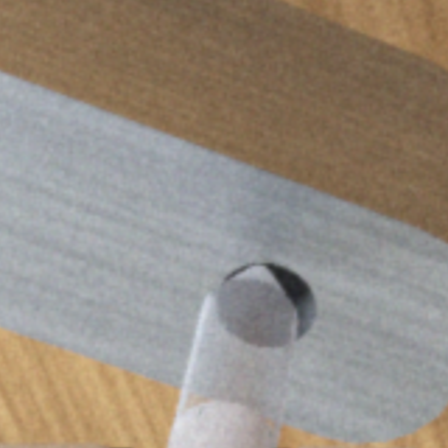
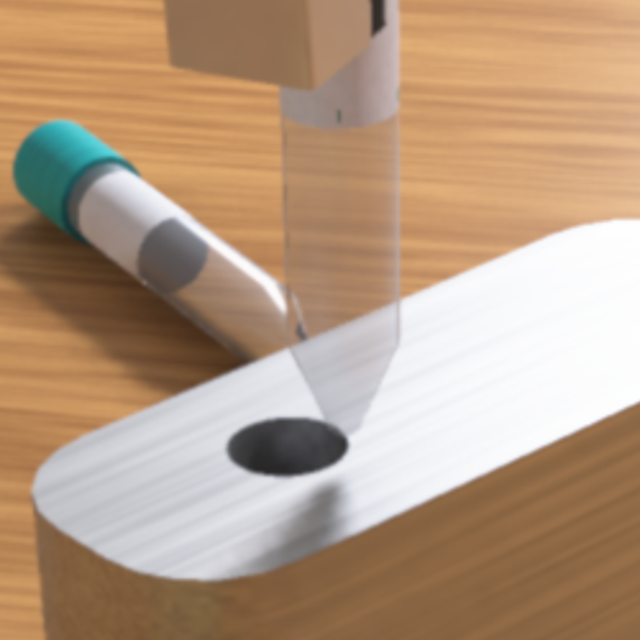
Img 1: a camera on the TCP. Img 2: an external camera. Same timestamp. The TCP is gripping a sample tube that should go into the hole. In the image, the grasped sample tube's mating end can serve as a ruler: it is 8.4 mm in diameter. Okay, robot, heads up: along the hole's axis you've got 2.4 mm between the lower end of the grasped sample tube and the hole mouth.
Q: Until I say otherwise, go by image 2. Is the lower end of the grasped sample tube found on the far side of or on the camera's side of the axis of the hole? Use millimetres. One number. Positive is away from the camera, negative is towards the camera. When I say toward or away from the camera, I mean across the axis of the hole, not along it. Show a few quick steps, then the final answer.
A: Image 2: tip at [344, 429], hole at [287, 446]
Image 1: tip at [258, 275], hole at [266, 306]
Let g be the gap along the axis, d the offset away from image 2's camera, and s the offset to the right in image 2
s ≈ 4.4 mm
In image 2 it looks 1.1 mm out along the axis: 0.87 g + 0.49 d = 1.1
In image 1 it looks -1.1 mm across the axis (right is positive): -0.77 d - 0.63 s = -1.1
Solving: g = 2.5 mm, d = -2.2 mm
So: -2.2
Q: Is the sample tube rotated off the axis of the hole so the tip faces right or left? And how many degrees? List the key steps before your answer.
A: Tip at [344, 429]
20 mm back along its center line: [340, 187]
If it were straight, that would be at [336, 187]
The difference has a component of 4.4 px right
At about 13.83 px/mm, that's 4.4 / 13.83 = 0.3 mm
Its tail end leans asin(0.3 / 20) = 1° that way, so its tip points left
So: 1 deg left
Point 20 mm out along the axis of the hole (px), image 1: [244, 432]
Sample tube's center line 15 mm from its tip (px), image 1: [240, 366]
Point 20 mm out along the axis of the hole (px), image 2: [276, 208]
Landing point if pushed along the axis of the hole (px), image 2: [345, 457]
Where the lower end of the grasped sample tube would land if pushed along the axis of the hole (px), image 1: [261, 261]
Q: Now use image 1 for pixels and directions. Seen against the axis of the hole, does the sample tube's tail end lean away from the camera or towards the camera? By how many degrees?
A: 1 deg towards
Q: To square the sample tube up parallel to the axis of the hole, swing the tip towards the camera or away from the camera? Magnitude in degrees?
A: 1 deg towards
